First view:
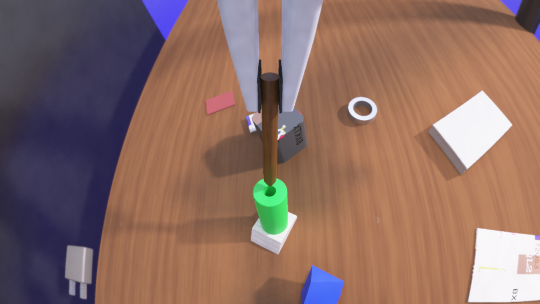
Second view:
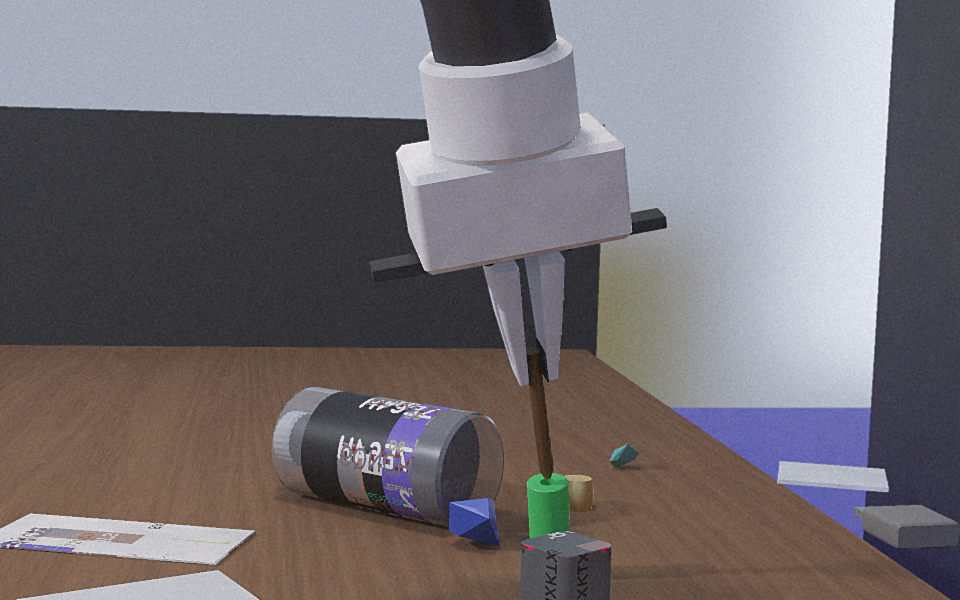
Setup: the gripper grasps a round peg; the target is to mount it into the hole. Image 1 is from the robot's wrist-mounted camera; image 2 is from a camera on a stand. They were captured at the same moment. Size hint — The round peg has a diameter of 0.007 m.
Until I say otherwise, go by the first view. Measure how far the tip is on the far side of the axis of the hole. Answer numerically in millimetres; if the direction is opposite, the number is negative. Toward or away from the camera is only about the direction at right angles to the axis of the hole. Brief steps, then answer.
The first view: tip at (269, 184), hole at (269, 191)
The second view: tip at (547, 477), hole at (547, 481)
Let g be the gap along the axis, d the offset away from the first view's camera, and s the offset to the right in the first view
s ≈ 0.7 mm
In the first view it looks 3.9 mm out along the axis: 0.54 g + 0.84 d = 3.9
In the second view it looks 2.0 mm out along the axis: 0.89 g - 0.43 d - 0.15 s = 2.0
Solving: g = 3.5 mm, d = 2.4 mm
Final answer: +2.4
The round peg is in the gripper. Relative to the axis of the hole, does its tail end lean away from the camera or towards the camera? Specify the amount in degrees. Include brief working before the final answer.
If it were straight, the round peg would be seen about 34° from end-on
It's seen about 37° from end-on
Its tail end leans 37 - 34 = 3° away from the camera, so its tip points towards the camera
Final answer: away, 3°
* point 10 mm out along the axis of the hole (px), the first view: (268, 181)
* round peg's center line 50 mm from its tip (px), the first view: (269, 110)
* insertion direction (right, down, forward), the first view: [0.08, 0.66, 0.75]
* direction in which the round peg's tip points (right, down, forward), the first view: [0.00, 0.70, 0.72]
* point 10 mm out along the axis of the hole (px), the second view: (546, 462)
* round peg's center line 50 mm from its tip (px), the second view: (535, 382)
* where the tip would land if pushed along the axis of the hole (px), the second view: (547, 484)
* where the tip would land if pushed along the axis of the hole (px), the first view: (270, 187)
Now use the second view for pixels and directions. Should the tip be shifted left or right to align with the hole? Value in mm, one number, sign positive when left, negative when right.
+0.1
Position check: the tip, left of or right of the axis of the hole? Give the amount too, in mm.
right, 0.1 mm
